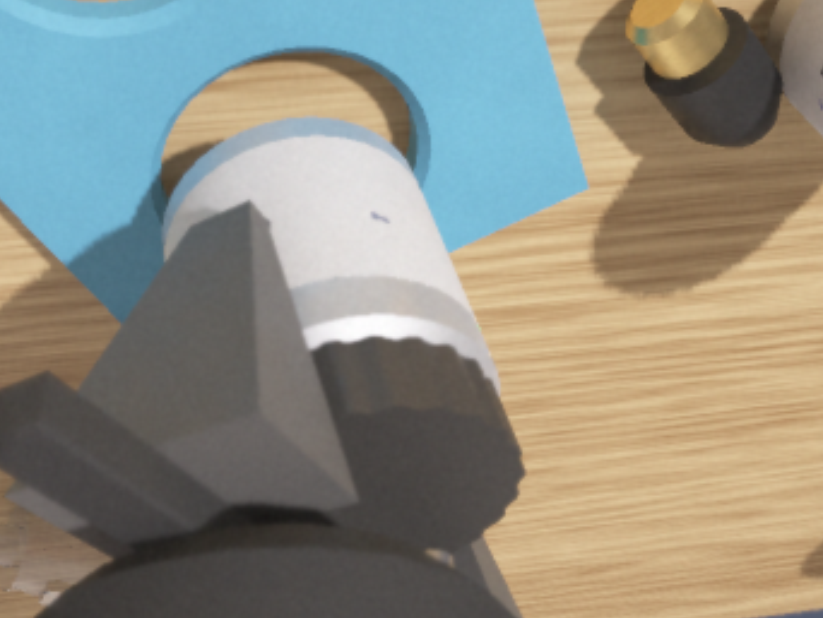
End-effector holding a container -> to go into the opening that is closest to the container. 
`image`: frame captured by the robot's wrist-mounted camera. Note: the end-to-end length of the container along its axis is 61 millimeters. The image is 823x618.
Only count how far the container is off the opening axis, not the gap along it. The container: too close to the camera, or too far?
Too far
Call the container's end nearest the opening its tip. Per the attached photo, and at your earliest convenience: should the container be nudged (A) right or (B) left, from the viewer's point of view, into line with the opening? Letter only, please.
A
